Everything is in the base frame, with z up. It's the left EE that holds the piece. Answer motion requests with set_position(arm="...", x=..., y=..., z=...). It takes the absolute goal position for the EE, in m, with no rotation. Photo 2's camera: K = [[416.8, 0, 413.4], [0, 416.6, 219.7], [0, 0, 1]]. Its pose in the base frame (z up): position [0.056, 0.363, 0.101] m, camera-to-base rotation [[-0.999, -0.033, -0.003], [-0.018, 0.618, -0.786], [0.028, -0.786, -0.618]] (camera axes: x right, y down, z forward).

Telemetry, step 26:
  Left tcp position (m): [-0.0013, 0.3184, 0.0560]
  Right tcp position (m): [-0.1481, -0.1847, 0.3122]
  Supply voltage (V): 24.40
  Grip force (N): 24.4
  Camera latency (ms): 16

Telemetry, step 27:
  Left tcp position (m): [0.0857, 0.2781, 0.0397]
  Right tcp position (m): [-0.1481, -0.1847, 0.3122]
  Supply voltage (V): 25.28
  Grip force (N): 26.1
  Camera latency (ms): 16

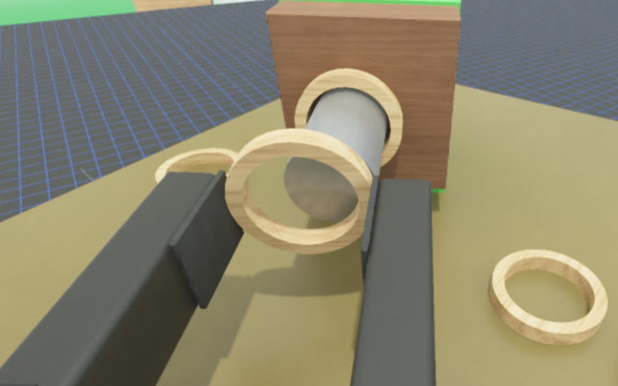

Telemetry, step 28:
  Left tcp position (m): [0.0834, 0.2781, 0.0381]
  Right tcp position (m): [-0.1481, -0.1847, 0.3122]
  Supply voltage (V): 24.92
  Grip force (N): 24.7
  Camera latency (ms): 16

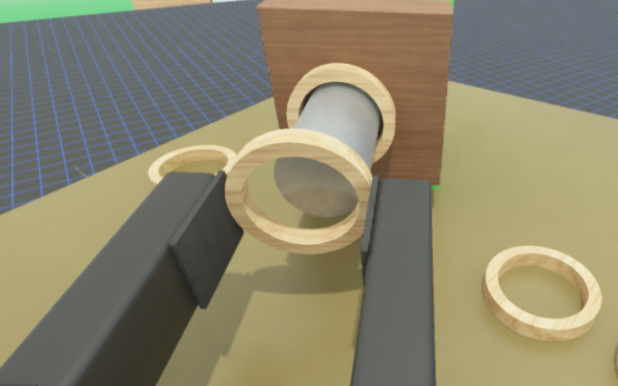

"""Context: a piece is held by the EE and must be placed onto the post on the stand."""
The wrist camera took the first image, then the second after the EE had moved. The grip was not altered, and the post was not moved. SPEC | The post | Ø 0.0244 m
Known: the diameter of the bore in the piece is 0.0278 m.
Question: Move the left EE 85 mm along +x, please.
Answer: set_position(arm="left", x=0.1684, y=0.2781, z=0.0381)
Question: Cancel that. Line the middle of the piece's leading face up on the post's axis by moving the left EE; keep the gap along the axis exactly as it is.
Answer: set_position(arm="left", x=0.0802, y=0.2781, z=0.0380)
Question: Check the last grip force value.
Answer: 24.7 N
